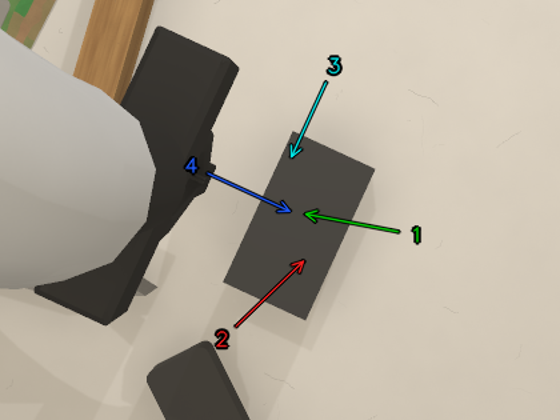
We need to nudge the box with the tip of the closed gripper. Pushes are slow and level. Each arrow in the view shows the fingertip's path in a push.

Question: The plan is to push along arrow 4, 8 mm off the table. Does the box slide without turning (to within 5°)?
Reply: Yes
